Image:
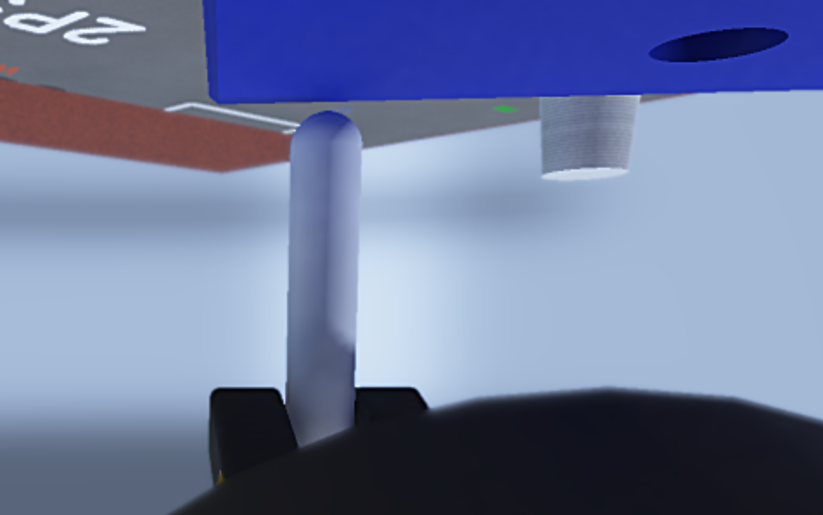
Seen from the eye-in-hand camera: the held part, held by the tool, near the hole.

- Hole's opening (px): [716, 46]
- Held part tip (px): [326, 112]
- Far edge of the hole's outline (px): [703, 61]
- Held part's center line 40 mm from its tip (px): [319, 418]
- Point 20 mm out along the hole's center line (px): [700, 244]
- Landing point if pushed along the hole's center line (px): [327, 103]
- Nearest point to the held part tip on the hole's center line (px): [715, 56]
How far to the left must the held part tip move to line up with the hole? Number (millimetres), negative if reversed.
-41.8
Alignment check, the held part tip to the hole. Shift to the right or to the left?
Right
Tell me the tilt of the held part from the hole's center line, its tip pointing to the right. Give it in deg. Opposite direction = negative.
0.0
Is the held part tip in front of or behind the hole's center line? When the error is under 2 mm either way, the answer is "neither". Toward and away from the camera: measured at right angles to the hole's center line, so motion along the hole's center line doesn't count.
Behind
